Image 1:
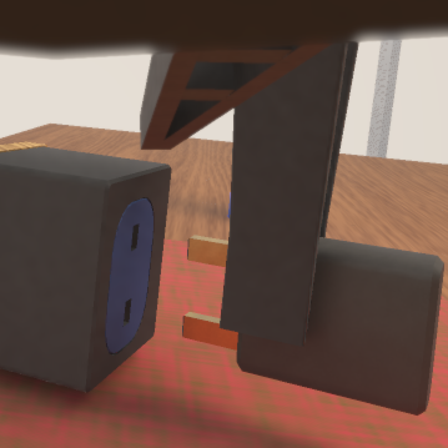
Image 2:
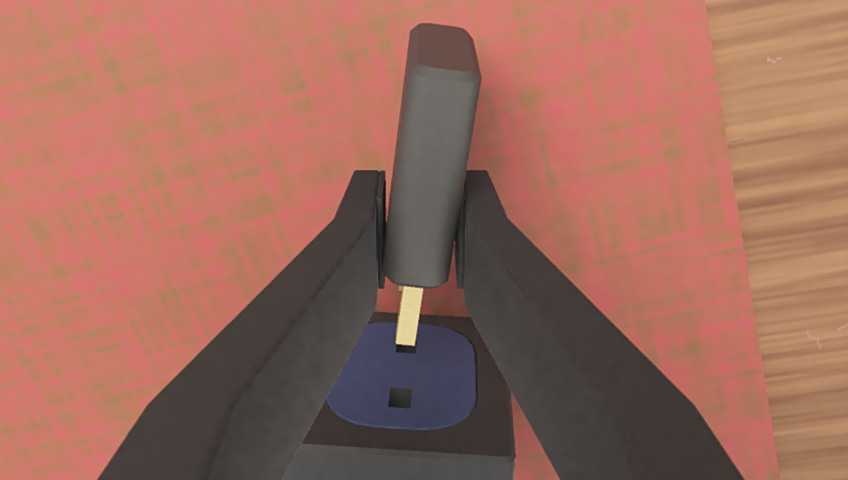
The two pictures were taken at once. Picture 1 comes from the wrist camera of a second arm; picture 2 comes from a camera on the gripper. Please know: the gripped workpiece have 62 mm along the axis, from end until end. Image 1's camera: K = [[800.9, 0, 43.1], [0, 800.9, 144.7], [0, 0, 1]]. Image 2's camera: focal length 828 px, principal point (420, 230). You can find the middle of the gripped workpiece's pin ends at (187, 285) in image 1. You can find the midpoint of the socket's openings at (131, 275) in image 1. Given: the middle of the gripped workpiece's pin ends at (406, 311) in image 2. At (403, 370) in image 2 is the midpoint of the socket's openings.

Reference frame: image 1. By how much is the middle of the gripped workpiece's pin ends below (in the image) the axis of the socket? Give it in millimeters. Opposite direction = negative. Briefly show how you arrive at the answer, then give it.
Tip at (187, 285), socket at (131, 275)
Gap along the axis ≈ 16.4 mm
Pushed straight in, it lands at (131, 274)
Its miss has a component of 0.5 px up in the image
Scale that way ≈ 3.54 px/mm
Offset = 0.5 / 3.54 = 0.1 mm
=> -0.1

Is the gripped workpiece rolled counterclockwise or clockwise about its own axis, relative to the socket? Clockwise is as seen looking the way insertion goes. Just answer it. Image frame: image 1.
Counterclockwise

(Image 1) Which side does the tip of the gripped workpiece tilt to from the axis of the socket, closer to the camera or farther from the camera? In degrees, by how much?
5 degrees farther

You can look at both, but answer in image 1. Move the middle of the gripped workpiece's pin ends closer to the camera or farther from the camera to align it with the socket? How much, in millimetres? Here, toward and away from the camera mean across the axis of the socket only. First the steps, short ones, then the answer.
Image 1: tip at (187, 285), socket at (131, 275)
Image 2: tip at (406, 311), socket at (403, 370)
Let g be the gap along the axis, d the offset away from image 1's camera, and s the offset downward in image 1
s ≈ -0.1 mm
In image 1 it looks 15.6 mm out along the axis: 0.95 g + 0.3 d = 15.6
In image 2 it looks 0.1 mm across the axis (right is positive): -0.95 d + 0.31 s = 0.1
Solving: g = 16.5 mm, d = -0.1 mm
=> 0.1 mm farther

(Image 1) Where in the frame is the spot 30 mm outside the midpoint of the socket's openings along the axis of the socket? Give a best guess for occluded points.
(236, 296)

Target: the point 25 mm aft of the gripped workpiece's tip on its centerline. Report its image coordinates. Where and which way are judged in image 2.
(420, 214)

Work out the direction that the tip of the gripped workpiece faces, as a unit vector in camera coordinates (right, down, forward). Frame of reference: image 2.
[-0.13, 0.89, 0.45]

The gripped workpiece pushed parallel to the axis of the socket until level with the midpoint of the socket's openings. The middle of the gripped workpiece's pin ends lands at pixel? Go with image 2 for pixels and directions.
(403, 370)

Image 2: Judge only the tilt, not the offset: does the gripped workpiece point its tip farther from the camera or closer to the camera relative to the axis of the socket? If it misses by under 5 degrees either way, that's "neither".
neither
